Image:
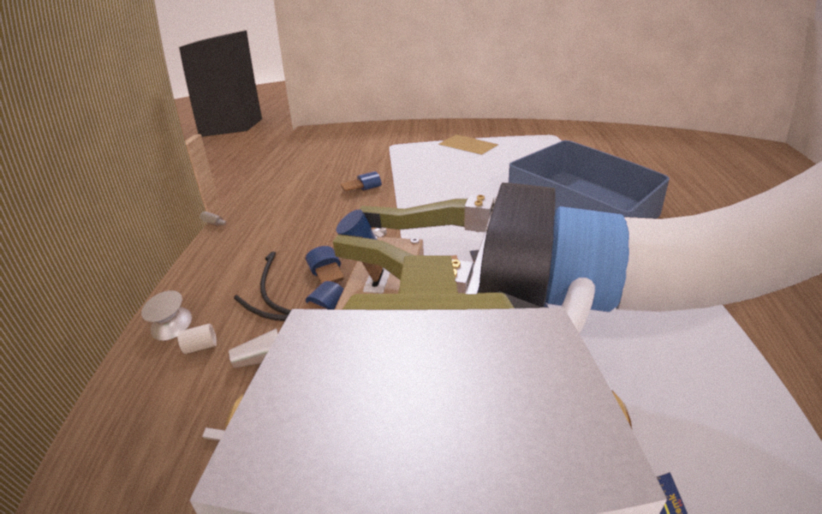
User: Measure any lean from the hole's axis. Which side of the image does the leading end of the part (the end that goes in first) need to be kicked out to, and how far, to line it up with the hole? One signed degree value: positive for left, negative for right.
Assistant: 18.8°
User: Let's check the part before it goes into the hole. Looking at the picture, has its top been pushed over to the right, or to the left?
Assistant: Left
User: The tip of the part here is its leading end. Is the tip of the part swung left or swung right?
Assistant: It's swung right.
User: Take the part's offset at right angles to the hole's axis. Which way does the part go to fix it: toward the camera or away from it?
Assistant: Toward the camera, 2.4 mm.
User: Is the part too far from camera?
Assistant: Yes
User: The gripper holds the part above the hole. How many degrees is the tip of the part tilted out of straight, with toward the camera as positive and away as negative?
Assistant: +5.2°
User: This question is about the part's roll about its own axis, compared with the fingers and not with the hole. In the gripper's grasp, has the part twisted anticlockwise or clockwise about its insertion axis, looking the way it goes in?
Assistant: Anticlockwise
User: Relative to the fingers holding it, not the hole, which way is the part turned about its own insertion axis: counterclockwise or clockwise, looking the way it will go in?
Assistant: Counterclockwise
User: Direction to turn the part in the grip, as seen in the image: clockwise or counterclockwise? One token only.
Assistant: clockwise
